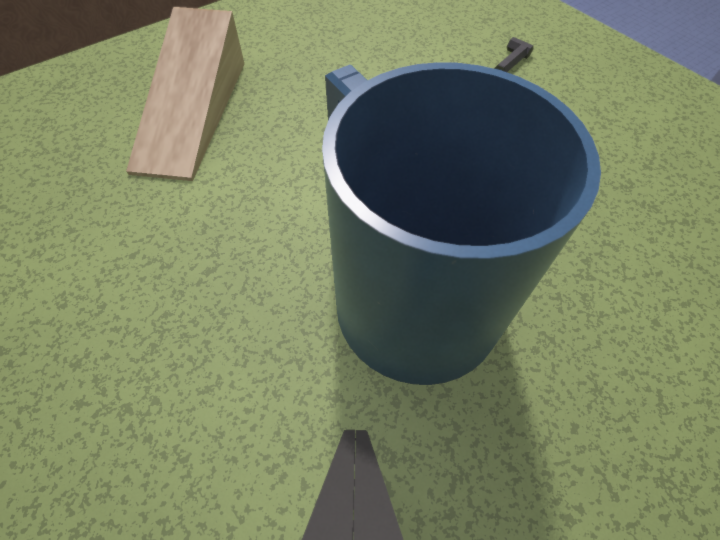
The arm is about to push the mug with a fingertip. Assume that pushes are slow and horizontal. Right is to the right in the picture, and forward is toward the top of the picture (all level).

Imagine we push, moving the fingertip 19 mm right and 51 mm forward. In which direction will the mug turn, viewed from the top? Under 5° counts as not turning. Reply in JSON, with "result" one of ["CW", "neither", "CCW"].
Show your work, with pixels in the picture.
The push goes from [355, 433] to [404, 299].
In the picture, it goes mostly up.
The center of mass is at [421, 243]. Projected to the push's height, it's at [418, 255].
The push's line passes through the center of mass.
Pushing up, through the center of mass, slides it with almost no turn.
Answer: {"result": "neither"}

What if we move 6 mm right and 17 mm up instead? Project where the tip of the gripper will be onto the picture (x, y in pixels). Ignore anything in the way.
[374, 421]
